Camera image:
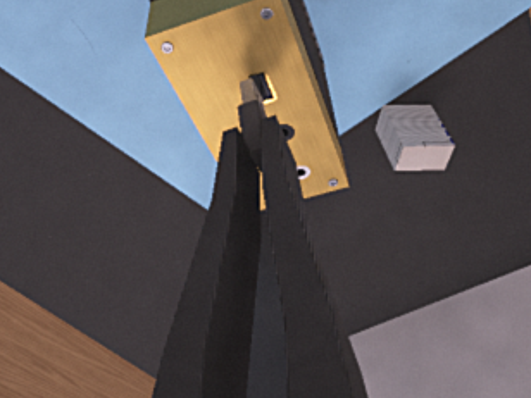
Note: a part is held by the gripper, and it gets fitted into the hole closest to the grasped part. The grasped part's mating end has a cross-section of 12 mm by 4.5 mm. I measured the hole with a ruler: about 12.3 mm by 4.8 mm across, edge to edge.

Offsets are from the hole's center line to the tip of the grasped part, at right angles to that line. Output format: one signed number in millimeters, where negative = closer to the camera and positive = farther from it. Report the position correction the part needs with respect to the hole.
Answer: 2.7
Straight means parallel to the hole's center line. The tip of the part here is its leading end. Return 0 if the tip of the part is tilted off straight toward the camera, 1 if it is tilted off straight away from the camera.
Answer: 0
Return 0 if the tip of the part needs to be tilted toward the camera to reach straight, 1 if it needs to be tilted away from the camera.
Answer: 1
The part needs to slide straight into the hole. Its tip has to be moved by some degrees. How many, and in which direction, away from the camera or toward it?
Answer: 8 degrees, away from the camera.
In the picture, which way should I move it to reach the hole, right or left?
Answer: right
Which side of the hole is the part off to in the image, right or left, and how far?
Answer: Left, 4.0 mm
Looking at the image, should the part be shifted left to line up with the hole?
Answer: No
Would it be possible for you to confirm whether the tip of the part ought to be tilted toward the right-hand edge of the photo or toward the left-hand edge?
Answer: It ought to be tilted toward the right-hand edge.
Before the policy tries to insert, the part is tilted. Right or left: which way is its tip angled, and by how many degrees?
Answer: Left, 4 degrees
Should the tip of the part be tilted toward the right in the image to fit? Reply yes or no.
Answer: yes
